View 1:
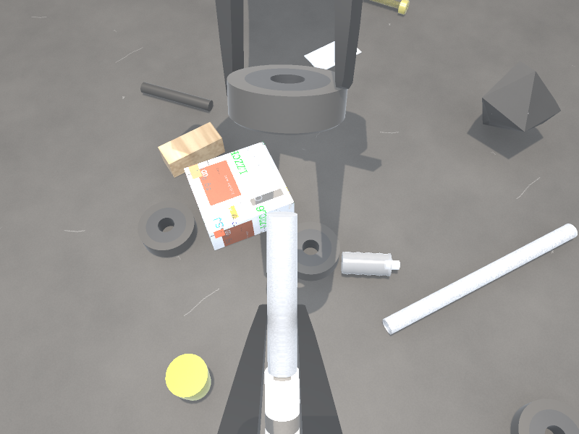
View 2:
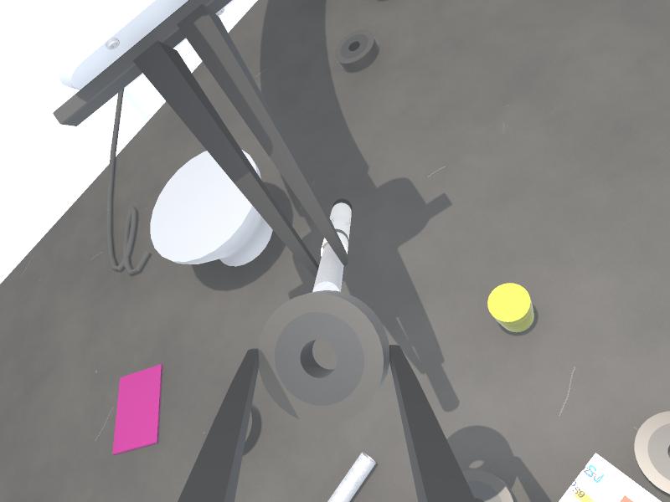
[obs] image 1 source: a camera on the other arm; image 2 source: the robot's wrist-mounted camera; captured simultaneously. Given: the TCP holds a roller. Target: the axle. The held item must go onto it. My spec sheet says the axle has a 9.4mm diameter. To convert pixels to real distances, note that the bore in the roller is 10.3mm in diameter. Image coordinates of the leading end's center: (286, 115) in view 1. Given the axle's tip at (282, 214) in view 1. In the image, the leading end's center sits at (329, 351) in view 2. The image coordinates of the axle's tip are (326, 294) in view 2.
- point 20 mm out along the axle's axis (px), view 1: (281, 147)
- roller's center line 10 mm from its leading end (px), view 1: (287, 82)
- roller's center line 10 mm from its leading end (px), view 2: (319, 358)
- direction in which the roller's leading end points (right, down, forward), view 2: [0.27, -0.01, 0.96]
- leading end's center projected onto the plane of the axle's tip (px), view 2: (334, 312)
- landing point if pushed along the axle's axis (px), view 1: (286, 210)
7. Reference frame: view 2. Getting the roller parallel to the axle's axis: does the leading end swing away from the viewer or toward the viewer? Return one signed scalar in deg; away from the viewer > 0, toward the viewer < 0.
-13
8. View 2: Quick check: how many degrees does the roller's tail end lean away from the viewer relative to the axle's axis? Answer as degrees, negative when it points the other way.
-13
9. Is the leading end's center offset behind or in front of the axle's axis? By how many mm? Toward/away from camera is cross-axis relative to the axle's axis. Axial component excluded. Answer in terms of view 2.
6 mm behind
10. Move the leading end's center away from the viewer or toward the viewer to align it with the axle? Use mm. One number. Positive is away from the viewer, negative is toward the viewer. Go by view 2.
-6
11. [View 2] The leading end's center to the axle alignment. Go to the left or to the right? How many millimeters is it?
4 mm left
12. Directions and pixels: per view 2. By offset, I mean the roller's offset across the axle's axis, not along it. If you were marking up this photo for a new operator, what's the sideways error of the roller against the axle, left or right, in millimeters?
Right, 4 mm
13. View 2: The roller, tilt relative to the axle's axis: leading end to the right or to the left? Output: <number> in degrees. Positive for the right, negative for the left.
14
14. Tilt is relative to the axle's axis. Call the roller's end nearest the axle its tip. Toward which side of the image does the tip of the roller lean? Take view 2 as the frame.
Right
